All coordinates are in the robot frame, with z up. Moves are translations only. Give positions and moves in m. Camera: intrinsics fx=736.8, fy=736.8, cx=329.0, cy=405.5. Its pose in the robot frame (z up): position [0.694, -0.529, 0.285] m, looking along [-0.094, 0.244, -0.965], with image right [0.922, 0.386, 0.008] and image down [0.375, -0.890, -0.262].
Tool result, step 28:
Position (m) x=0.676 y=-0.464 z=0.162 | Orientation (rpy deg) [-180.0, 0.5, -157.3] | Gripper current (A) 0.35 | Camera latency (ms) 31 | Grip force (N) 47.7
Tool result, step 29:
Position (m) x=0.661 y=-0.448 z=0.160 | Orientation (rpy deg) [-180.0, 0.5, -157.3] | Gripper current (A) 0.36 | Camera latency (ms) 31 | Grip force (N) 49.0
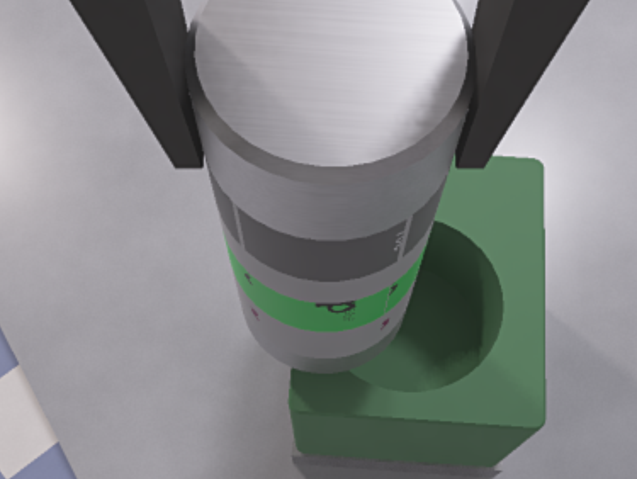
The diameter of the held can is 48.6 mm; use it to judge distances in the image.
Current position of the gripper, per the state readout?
x=0.661 y=-0.448 z=0.160
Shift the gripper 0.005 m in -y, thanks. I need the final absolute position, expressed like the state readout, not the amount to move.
x=0.661 y=-0.453 z=0.160
